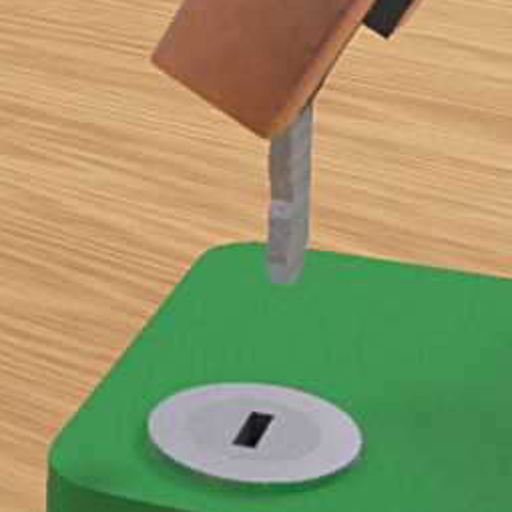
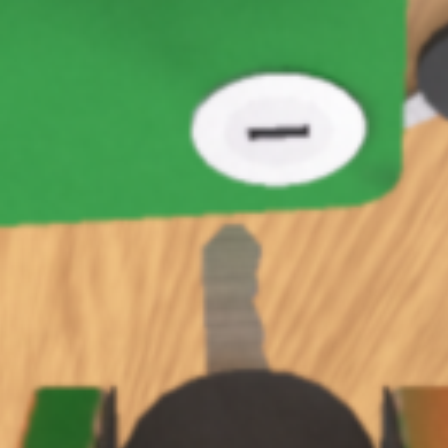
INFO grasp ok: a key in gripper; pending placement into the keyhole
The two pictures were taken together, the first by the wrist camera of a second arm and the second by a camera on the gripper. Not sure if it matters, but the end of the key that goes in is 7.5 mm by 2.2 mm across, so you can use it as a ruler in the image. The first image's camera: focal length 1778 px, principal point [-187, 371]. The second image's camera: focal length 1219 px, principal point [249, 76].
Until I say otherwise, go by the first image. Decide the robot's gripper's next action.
Tilt the key's back end 3.4° to the right, pivoting on its tip. Roll it 4.4° anticlockwise, as seen from its back end. Move the key 1.7 mm to the left and 5.4 mm nearer to the camera. Then slide it straight in.
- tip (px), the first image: [284, 279]
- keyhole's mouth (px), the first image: [253, 430]
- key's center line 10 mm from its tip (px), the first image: [287, 186]
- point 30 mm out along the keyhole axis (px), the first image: [278, 148]
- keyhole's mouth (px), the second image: [278, 132]
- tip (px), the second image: [233, 229]
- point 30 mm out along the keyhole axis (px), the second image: [286, 349]
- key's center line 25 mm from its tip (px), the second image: [245, 437]
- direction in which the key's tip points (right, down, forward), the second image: [-0.06, -0.77, 0.63]
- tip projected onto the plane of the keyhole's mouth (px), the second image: [232, 132]
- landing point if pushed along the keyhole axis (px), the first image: [273, 407]
